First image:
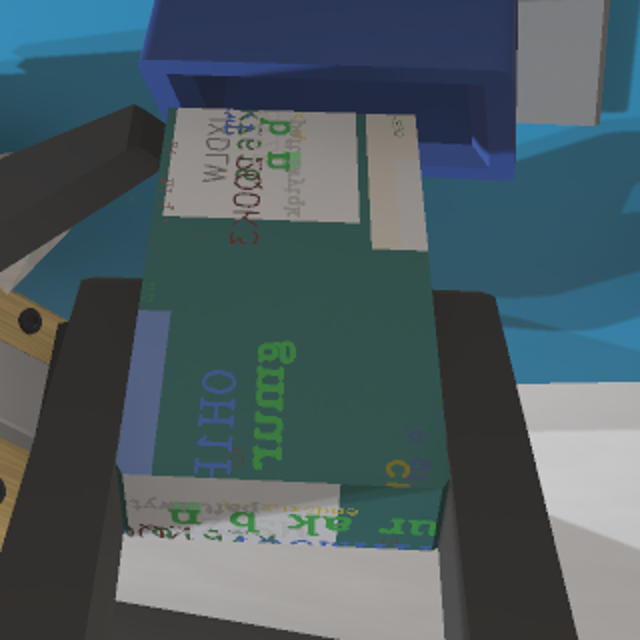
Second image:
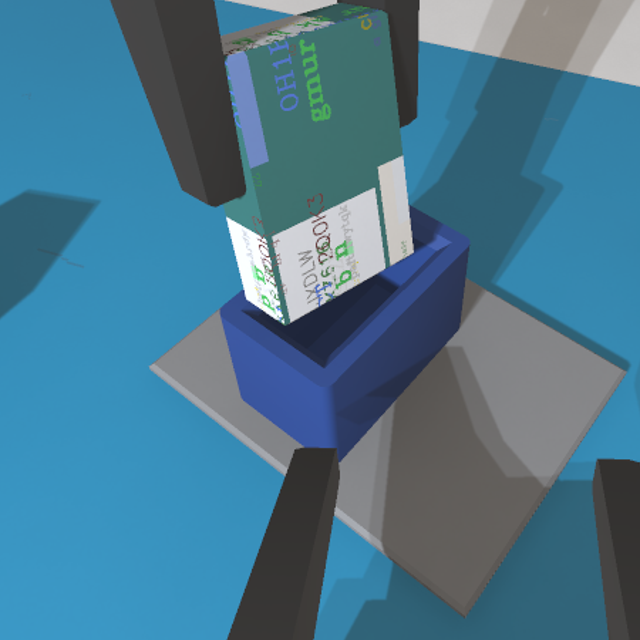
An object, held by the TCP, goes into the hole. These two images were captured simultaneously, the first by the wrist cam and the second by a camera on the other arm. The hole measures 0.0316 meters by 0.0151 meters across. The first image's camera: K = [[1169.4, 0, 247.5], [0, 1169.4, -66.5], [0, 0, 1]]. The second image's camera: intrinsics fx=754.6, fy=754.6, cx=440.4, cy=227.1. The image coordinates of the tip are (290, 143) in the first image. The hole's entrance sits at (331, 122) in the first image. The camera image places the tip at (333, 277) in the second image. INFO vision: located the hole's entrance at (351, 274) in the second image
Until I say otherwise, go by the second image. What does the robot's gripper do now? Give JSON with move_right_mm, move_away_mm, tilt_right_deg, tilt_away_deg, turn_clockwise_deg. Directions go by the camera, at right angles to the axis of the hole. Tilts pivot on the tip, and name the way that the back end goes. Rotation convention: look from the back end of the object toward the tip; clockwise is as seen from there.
{"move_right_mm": 3.2, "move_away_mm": 3.1, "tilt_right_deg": 5, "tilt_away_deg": -17, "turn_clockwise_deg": -9}

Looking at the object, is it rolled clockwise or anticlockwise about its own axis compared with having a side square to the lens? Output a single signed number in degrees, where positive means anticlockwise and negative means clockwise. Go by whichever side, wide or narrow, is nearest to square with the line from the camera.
32.3
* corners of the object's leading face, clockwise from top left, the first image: (174, 107), (408, 115), (402, 177), (177, 169)
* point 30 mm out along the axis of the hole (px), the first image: (298, 383)
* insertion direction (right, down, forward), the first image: [0.15, -0.78, 0.60]
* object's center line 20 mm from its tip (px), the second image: (315, 173)
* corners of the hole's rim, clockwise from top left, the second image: (257, 308), (374, 208), (437, 243), (323, 354)
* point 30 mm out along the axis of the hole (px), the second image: (345, 145)
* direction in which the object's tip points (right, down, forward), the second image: [0.08, 0.87, 0.49]
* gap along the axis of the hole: 3.0 mm
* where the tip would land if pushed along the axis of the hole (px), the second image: (334, 289)
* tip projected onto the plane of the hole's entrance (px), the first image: (293, 120)

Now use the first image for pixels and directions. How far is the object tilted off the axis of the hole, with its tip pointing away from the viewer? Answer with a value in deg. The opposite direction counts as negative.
17.2

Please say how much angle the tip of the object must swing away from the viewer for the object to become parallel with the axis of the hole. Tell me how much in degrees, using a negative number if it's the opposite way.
-17.2

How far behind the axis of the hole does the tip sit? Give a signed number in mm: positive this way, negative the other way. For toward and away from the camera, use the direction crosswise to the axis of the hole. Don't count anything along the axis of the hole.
0.8

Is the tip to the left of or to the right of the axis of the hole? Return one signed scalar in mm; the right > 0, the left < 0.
-4.4

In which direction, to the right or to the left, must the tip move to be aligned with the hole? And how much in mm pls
4.4 mm right
